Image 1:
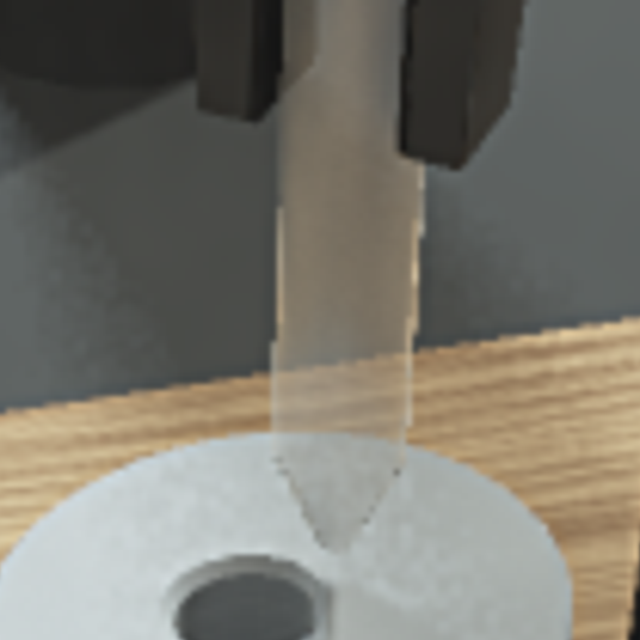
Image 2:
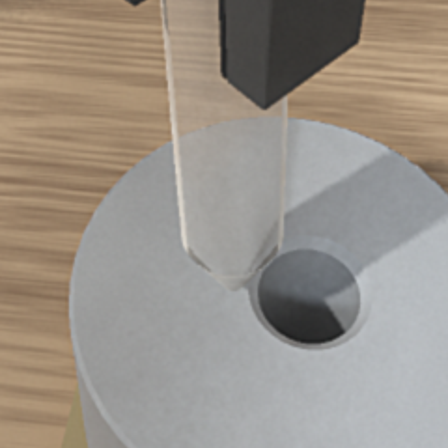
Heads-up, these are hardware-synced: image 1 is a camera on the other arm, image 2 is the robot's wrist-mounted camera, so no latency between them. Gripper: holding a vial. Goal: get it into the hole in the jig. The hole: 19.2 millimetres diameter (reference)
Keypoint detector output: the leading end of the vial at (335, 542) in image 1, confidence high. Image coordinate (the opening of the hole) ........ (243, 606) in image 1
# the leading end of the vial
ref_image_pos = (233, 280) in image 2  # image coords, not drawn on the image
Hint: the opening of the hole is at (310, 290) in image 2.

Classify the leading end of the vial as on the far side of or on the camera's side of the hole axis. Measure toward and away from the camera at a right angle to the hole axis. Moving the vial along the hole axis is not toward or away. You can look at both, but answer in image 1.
Far side

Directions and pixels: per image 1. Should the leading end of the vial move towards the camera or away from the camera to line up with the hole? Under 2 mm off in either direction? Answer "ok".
Towards

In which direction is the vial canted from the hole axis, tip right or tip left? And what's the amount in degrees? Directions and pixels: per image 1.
5° left

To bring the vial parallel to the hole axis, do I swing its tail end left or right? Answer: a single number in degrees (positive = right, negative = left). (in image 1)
-5

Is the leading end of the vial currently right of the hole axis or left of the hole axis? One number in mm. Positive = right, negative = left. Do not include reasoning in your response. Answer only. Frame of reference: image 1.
+13

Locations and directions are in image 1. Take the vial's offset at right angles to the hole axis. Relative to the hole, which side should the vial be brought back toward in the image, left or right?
Left

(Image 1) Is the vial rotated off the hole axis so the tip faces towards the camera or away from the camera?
Away
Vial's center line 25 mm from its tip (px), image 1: (341, 395)
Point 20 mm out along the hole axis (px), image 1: (230, 488)
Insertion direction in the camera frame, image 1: [0.09, 0.81, 0.58]
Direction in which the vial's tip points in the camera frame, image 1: [0.00, 0.79, 0.61]
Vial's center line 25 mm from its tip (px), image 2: (231, 198)
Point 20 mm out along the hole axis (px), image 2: (323, 235)
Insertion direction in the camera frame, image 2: [-0.04, 0.66, 0.75]
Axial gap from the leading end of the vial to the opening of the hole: 5 mm
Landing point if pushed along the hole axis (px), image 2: (232, 292)
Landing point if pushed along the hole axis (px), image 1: (337, 570)

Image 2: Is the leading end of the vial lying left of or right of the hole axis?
Left

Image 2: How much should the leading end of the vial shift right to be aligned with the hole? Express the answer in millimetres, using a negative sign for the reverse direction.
+14
